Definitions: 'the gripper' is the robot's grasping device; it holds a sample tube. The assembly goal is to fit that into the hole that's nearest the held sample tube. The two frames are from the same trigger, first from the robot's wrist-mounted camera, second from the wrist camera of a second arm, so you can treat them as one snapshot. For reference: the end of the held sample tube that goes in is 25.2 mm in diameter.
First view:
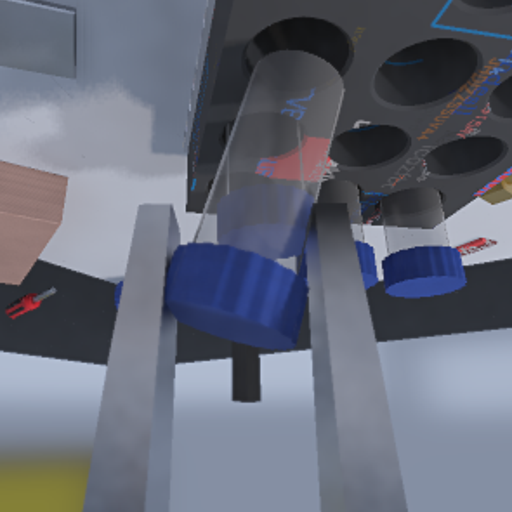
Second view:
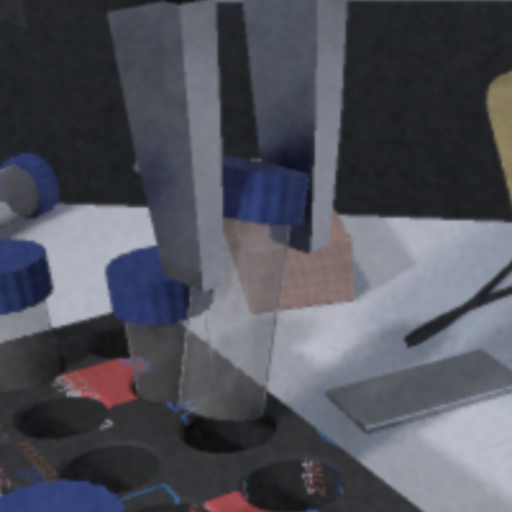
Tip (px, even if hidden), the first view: (298, 82)
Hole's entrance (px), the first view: (296, 61)
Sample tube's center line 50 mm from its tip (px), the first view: (248, 247)
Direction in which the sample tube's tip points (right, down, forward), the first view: [0.28, -0.88, 0.39]
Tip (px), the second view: (220, 409)
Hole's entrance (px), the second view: (229, 427)
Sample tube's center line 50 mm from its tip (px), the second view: (243, 236)
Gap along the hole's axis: 5.0 mm
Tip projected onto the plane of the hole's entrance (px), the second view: (222, 424)
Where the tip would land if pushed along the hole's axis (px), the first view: (297, 67)
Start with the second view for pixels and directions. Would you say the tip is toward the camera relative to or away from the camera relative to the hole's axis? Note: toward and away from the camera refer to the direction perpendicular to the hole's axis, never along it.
Away
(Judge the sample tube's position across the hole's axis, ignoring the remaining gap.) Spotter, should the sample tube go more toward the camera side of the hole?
Yes
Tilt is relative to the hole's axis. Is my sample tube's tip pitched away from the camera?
No.
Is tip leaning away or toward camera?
toward
